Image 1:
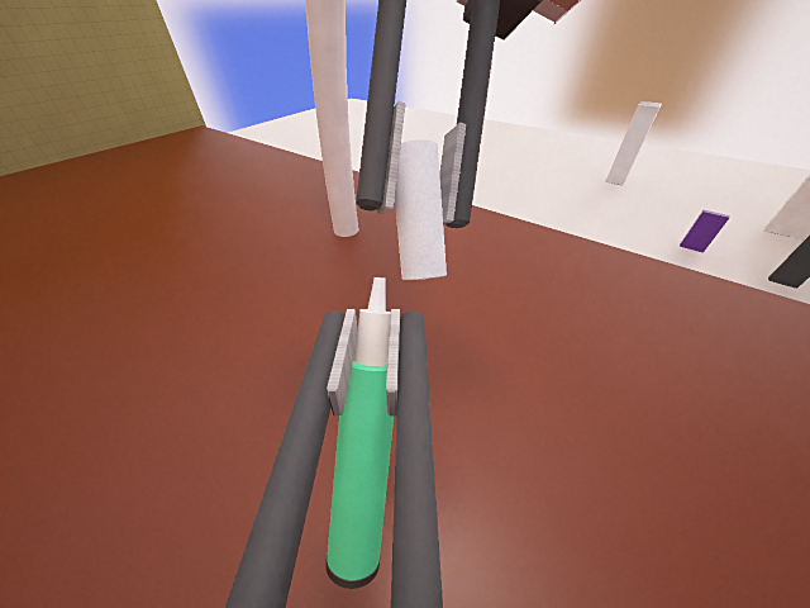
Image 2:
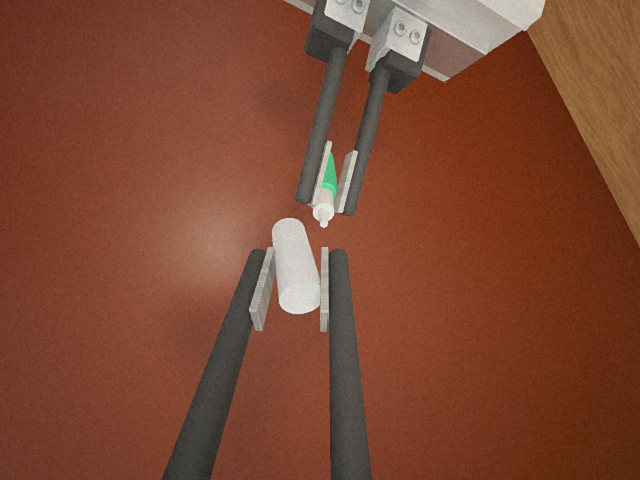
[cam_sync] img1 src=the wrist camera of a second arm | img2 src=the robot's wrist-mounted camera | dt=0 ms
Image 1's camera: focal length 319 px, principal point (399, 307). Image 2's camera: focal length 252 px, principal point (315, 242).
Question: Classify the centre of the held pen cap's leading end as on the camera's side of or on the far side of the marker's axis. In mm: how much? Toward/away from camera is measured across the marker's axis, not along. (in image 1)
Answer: 7.9 mm to the far side
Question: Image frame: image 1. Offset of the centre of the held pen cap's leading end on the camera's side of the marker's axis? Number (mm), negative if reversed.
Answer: -7.9
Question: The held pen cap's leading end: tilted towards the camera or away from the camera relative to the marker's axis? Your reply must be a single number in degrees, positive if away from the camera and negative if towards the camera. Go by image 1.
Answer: 5
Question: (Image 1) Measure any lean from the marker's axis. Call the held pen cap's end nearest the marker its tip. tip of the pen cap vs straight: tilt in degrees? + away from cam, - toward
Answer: +5°
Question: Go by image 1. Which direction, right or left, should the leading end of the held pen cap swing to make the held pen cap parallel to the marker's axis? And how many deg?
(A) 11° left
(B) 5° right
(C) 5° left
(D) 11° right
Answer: A
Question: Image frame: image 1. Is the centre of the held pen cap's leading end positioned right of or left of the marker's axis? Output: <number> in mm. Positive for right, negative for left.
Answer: 13.6
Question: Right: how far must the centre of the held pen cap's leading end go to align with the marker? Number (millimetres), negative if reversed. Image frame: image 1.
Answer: -13.6
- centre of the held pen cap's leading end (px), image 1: (424, 277)
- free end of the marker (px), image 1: (379, 277)
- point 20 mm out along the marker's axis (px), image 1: (386, 209)
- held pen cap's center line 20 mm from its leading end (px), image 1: (419, 213)
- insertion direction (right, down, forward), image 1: [-0.10, 0.99, 0.08]
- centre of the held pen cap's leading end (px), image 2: (288, 231)
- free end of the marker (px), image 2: (323, 224)
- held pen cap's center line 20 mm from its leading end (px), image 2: (294, 260)
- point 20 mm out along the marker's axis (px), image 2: (324, 252)
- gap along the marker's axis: 1.5 mm
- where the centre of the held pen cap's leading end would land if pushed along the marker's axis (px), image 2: (288, 229)
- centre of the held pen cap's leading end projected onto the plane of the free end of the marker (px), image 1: (423, 282)
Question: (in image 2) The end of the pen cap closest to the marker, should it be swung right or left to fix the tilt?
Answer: It should be swung right.
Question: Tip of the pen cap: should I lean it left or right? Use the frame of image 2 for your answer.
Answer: Right.
